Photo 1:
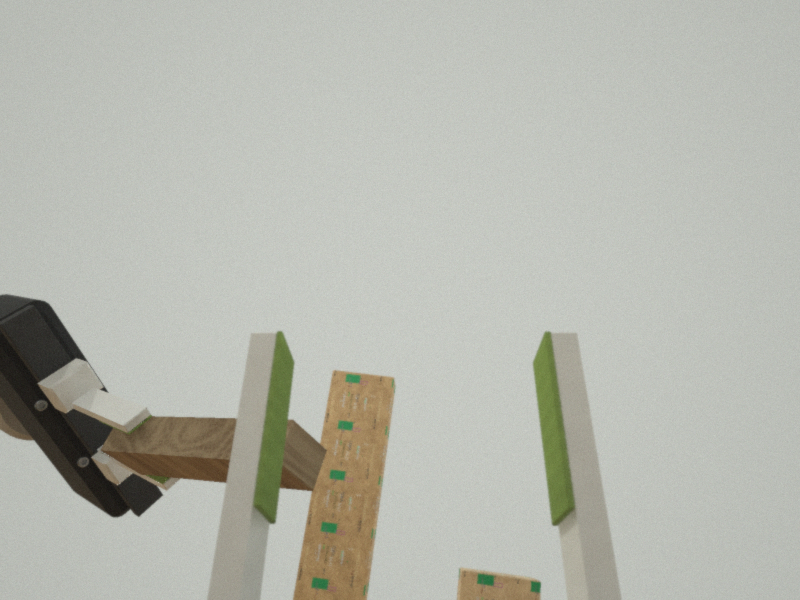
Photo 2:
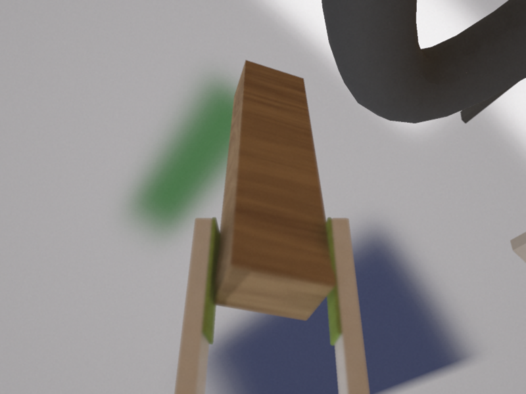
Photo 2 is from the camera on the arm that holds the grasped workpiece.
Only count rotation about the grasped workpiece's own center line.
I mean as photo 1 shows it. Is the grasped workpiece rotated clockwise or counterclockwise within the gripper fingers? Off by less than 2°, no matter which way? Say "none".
counterclockwise

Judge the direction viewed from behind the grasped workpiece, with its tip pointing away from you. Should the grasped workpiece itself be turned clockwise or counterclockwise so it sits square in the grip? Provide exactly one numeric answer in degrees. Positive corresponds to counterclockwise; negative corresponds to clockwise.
+19

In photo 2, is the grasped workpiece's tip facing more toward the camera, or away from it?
away

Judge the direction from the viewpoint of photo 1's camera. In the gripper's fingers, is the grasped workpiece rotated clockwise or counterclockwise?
counterclockwise
